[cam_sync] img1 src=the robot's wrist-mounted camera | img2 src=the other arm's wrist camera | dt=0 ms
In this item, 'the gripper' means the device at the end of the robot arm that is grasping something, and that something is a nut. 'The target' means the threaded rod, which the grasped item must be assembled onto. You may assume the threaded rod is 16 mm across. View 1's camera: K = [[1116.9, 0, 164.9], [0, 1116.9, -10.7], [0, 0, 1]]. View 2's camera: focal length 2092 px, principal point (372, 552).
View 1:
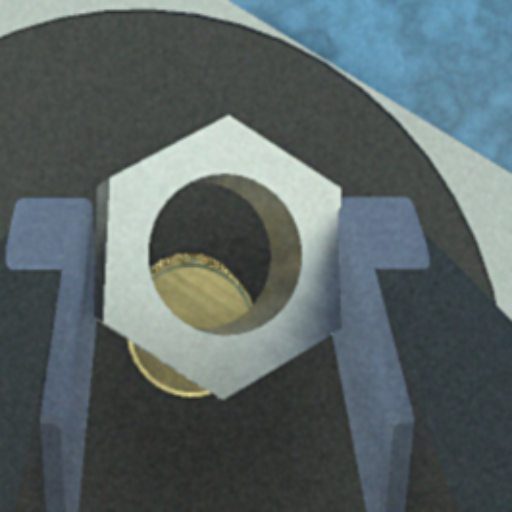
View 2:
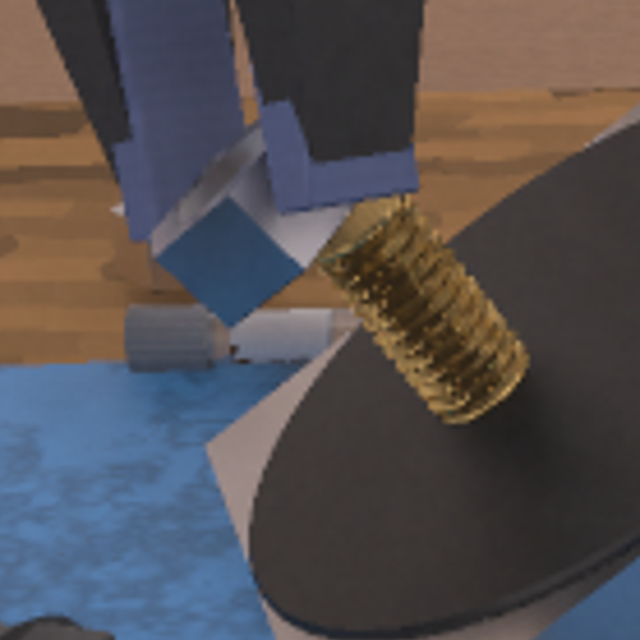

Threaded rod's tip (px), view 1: (191, 329)
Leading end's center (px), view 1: (201, 254)
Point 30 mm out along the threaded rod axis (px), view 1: (195, 362)
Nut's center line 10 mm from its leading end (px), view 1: (219, 253)
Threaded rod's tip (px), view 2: (352, 218)
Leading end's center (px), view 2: (295, 247)
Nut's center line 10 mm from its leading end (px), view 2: (240, 194)
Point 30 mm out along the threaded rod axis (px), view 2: (213, 40)
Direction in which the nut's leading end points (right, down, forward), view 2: [0.70, 0.64, 0.33]
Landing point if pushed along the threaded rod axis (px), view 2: (309, 264)
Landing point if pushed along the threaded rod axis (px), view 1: (201, 253)

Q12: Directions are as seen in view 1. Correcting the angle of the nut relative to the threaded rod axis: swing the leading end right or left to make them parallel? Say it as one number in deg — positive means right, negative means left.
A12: +9.7

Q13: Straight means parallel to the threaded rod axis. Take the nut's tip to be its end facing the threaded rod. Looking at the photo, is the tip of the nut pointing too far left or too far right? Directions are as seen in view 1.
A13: It's pointing too far left.

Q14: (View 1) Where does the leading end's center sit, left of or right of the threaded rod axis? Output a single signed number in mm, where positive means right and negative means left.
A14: +1.3

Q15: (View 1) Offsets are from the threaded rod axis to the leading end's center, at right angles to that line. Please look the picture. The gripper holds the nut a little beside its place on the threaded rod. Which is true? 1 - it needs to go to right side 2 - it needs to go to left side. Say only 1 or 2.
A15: 2

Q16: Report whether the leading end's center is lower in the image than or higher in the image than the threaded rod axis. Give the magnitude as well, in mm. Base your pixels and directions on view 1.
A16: Higher, 8.9 mm

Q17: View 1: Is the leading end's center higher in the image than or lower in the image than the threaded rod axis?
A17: Higher

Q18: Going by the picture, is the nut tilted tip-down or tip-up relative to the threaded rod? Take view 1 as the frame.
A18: tip-down

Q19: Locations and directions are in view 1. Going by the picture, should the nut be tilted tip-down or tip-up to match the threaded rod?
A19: tip-up
